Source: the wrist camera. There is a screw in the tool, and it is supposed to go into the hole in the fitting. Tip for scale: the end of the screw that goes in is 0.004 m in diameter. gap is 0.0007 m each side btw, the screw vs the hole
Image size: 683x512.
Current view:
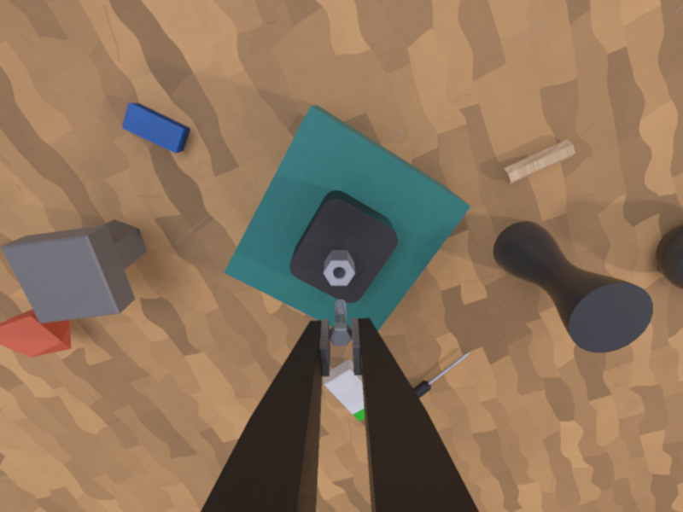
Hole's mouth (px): (339, 273)
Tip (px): (340, 303)
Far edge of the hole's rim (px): (339, 279)
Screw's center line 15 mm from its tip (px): (340, 327)
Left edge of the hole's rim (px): (332, 273)
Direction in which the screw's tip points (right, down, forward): [0.00, -0.38, 0.92]
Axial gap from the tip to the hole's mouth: 26 mm
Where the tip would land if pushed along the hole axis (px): (340, 272)
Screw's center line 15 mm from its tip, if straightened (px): (340, 327)
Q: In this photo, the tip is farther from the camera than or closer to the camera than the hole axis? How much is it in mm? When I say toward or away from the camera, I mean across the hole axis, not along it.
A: 0 mm
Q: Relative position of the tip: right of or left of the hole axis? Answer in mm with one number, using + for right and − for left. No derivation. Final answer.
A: 1
